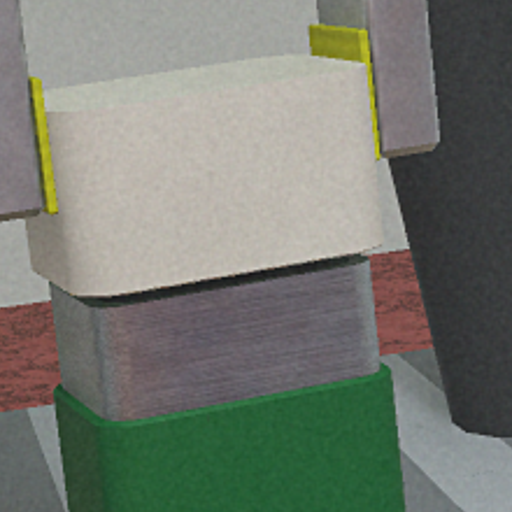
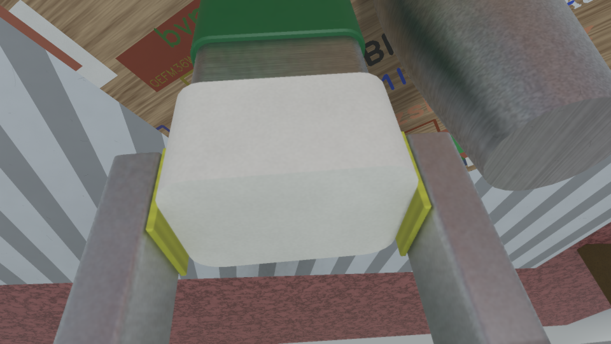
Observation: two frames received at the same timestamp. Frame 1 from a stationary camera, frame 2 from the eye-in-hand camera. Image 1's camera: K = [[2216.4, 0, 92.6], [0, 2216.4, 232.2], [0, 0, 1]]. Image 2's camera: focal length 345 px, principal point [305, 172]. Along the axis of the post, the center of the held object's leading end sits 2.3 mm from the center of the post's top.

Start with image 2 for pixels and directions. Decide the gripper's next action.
It's lined up and straight, so slide it straight on.
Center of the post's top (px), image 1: [205, 269]
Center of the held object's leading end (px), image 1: [204, 256]
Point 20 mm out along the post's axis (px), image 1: [192, 154]
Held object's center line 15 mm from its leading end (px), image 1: [194, 169]
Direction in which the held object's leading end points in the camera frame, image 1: [0.12, 0.98, 0.17]
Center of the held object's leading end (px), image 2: [285, 134]
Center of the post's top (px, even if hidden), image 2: [284, 128]
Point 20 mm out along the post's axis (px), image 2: [288, 183]
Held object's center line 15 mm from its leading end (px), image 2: [288, 175]
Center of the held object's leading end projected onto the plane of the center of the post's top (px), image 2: [284, 128]
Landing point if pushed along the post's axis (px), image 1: [205, 269]
